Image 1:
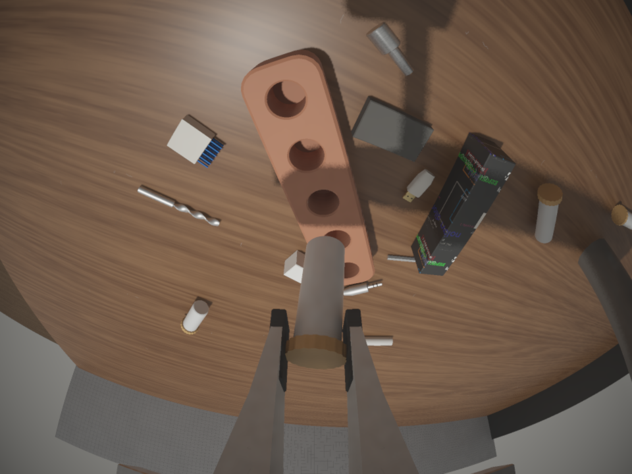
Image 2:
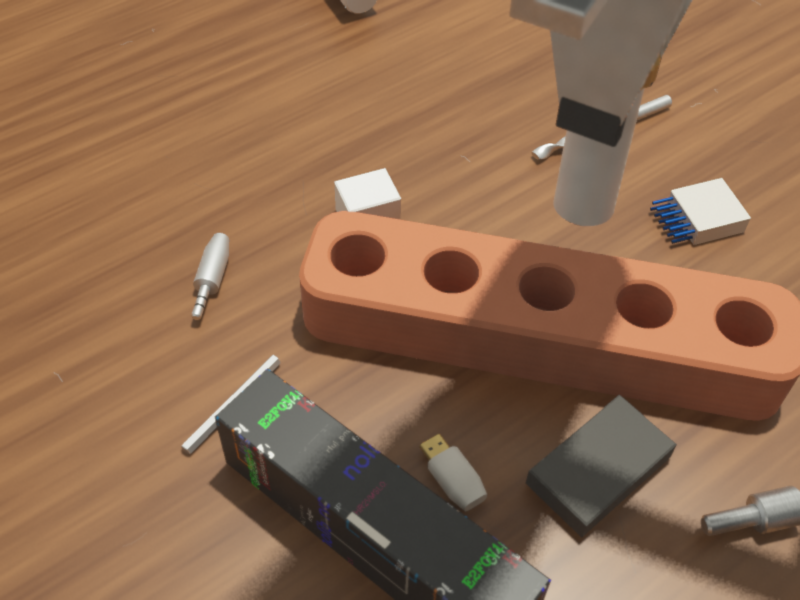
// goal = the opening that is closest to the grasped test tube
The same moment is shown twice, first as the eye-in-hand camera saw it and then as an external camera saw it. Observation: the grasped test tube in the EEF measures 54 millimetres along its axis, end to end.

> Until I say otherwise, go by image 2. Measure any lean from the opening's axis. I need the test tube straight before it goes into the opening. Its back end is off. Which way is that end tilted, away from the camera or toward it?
Away from the camera.

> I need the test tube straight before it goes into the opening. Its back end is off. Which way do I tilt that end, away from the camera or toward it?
Toward the camera.

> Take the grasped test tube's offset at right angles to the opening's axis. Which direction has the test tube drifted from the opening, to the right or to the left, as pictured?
It has drifted to the right.

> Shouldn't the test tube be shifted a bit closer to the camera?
No
